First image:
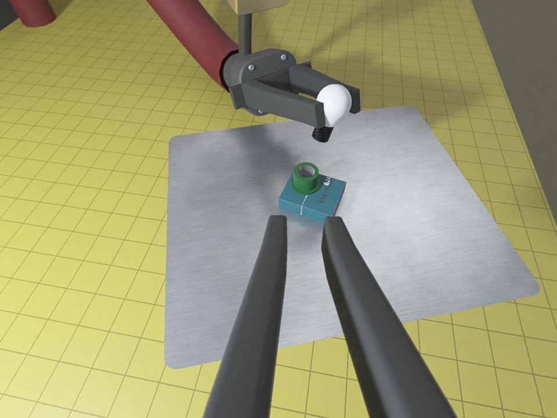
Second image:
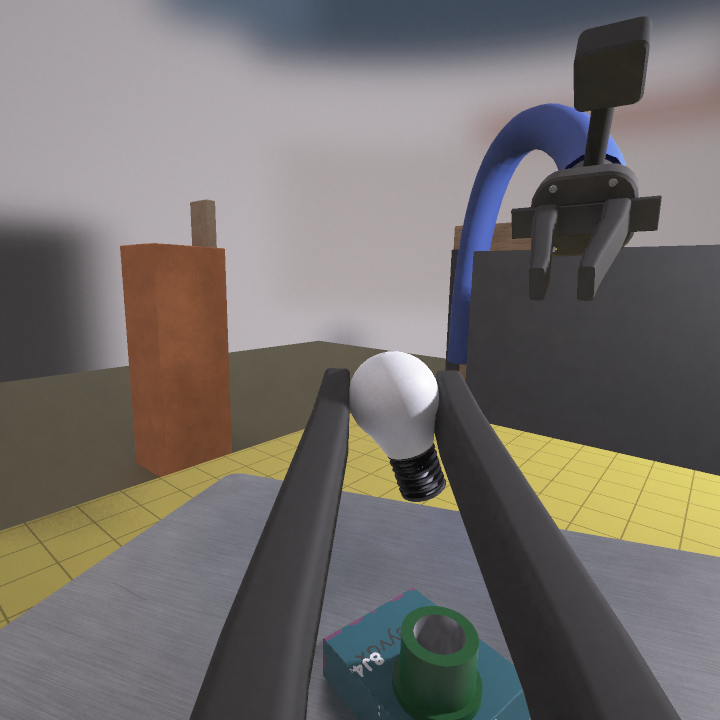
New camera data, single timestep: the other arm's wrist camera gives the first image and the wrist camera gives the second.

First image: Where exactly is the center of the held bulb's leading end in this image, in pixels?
(319, 138)
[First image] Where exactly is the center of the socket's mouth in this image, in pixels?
(306, 171)
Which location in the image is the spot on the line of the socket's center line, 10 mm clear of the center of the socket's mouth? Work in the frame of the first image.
(306, 163)
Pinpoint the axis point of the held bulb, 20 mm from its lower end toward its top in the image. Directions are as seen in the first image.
(329, 114)
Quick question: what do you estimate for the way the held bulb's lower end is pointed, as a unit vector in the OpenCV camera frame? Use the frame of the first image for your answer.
[-0.26, 0.71, 0.65]
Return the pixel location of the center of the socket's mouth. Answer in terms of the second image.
(439, 633)
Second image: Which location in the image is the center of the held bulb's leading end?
(423, 488)
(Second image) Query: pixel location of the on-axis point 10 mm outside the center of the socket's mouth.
(441, 603)
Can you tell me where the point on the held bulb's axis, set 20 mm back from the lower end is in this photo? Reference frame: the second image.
(403, 427)
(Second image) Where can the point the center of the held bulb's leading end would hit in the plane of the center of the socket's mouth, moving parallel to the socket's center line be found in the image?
(417, 615)
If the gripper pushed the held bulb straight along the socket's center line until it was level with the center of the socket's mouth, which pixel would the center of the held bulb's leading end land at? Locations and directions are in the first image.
(315, 174)
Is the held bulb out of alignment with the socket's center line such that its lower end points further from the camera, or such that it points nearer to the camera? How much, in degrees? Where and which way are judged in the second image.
further, 6 deg
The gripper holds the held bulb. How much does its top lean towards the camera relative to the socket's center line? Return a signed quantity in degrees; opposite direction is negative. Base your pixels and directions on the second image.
6
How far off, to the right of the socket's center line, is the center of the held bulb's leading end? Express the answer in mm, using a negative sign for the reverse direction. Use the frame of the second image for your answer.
-6.7
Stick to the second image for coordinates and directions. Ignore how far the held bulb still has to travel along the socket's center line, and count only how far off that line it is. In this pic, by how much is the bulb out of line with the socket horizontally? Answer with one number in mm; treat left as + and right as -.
+6.7 mm
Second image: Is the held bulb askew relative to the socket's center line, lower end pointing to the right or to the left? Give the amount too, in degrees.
right, 19 deg
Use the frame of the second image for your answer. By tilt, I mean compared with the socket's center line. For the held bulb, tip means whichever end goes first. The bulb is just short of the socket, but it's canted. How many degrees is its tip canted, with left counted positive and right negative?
-19°
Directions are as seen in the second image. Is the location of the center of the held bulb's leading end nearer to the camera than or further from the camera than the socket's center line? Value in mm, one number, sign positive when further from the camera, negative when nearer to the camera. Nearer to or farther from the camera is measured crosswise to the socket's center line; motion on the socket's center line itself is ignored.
5.9
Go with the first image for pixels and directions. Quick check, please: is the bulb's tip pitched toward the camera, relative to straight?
Yes
